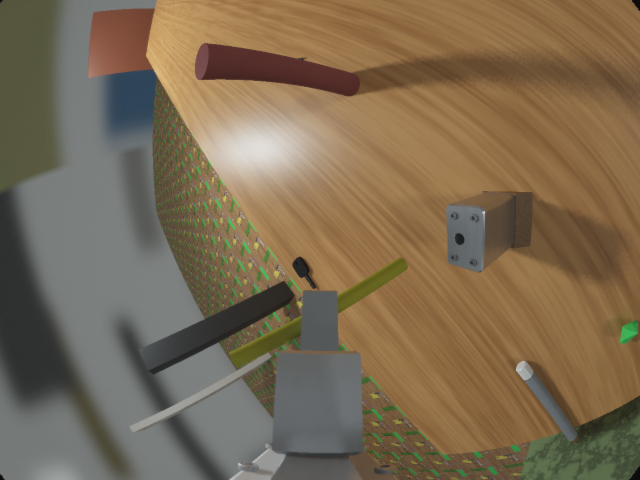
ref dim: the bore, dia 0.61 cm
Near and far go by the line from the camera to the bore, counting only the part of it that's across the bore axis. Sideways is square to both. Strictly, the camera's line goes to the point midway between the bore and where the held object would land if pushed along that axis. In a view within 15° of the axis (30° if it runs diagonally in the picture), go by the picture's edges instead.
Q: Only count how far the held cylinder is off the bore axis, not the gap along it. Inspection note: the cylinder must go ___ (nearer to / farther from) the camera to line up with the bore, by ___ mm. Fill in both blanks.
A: Nearer to, 1.4 mm

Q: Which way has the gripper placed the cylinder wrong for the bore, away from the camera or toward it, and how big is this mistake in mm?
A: Away from the camera, 1.4 mm.

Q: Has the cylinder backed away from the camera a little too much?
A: Yes

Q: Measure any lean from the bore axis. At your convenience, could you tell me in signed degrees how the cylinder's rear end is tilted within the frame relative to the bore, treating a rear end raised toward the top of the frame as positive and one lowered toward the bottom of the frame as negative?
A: -8°

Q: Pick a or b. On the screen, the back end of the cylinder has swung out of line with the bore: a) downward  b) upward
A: a

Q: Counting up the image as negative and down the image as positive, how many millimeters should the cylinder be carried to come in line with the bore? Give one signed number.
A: +1.1 mm

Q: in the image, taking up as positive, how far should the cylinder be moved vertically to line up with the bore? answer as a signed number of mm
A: -1.1 mm

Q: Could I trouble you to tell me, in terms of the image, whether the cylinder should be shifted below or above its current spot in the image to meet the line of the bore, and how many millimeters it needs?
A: Below, 1.1 mm

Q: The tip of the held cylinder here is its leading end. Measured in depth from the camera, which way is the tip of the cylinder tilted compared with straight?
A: Toward the camera
